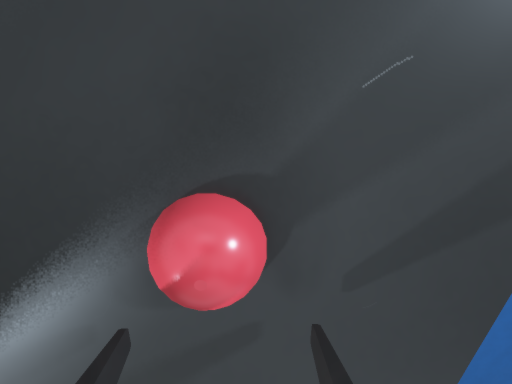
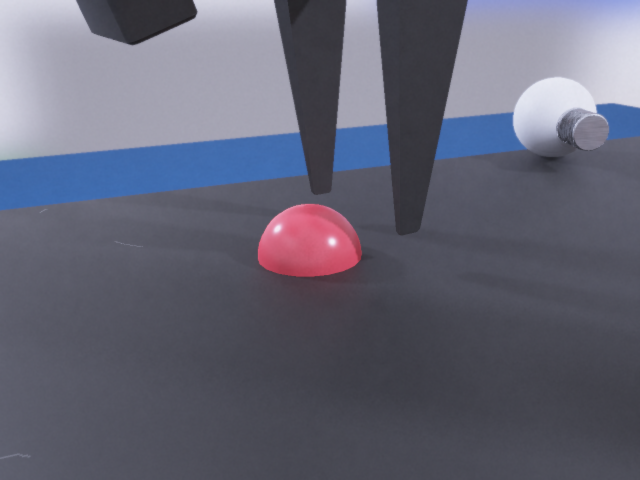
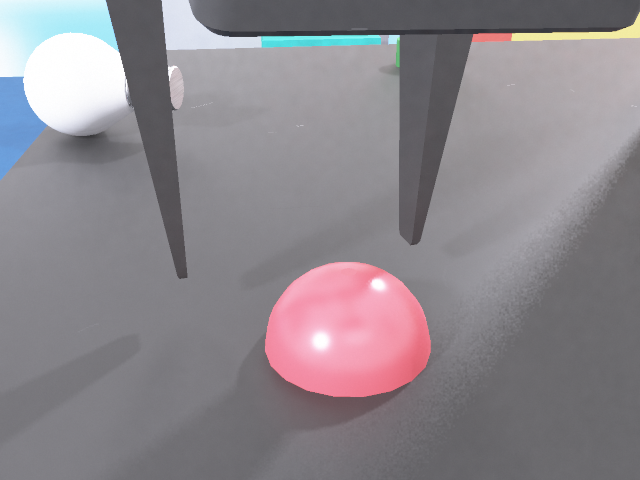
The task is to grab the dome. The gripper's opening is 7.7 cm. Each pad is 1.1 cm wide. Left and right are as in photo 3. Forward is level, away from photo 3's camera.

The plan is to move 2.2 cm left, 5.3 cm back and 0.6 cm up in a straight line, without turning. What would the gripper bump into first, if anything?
The dome
